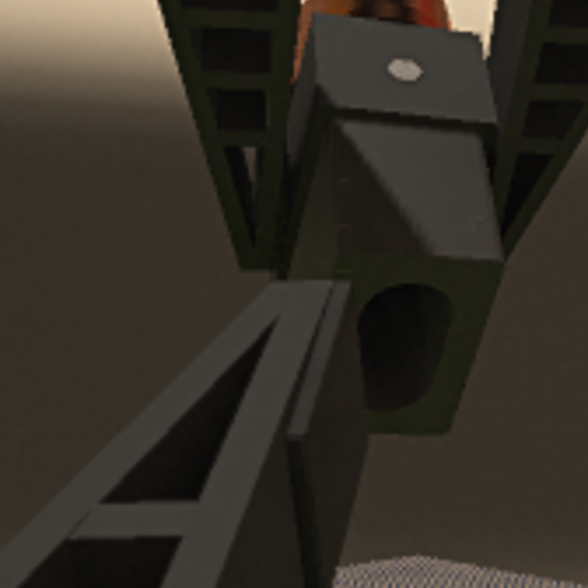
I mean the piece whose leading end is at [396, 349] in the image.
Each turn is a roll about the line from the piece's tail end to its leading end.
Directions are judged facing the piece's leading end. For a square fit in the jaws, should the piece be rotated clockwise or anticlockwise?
anticlockwise

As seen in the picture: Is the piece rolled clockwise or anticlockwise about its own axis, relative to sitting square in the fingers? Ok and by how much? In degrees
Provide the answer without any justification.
clockwise, 6 degrees

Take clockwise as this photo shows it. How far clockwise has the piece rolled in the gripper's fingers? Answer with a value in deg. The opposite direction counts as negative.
6
